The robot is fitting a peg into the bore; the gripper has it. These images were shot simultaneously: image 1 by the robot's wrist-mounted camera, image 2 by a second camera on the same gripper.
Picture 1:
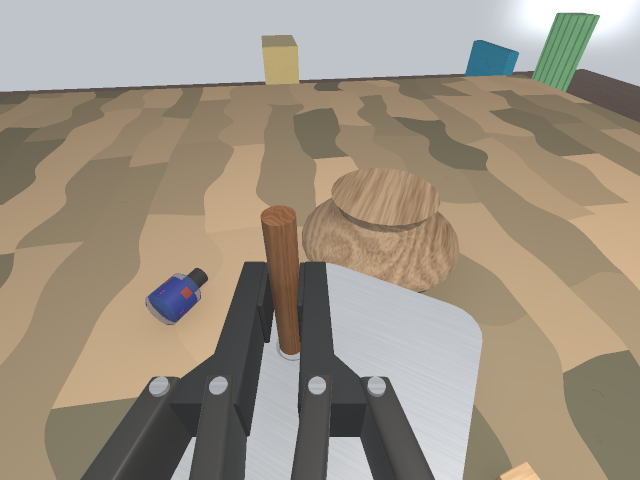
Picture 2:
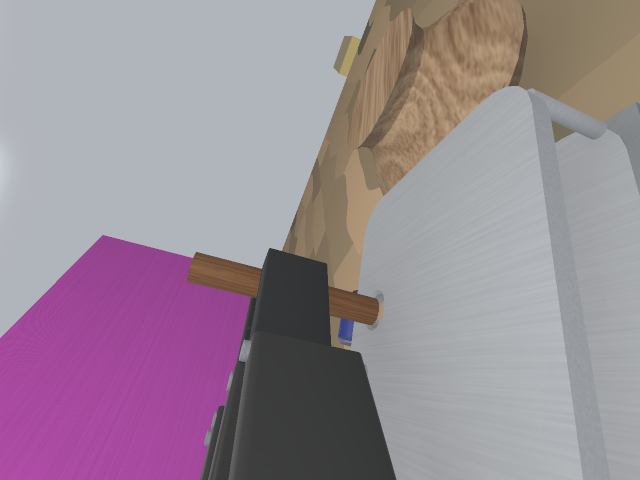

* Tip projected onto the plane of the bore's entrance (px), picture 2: (372, 311)
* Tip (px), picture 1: (291, 344)
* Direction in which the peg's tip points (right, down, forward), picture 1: [0.00, 0.76, 0.65]
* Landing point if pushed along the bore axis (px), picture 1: (291, 344)
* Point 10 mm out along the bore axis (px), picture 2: (351, 304)
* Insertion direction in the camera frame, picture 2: [0.93, 0.27, 0.23]
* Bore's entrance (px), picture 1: (294, 344)
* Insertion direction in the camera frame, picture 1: [0.00, 0.76, 0.65]
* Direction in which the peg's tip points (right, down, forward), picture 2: [0.93, 0.27, 0.23]
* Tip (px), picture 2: (372, 311)
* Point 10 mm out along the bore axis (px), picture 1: (293, 331)
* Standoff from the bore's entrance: 0 mm
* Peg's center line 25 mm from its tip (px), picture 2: (315, 297)
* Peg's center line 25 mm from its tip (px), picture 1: (288, 309)
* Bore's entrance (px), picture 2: (374, 309)
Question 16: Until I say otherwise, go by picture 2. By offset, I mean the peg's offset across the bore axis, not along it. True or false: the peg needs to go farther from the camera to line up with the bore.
False
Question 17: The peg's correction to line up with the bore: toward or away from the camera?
Toward
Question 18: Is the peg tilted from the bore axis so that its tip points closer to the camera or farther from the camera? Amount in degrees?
0°
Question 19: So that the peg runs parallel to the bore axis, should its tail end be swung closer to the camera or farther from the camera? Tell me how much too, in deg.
0°
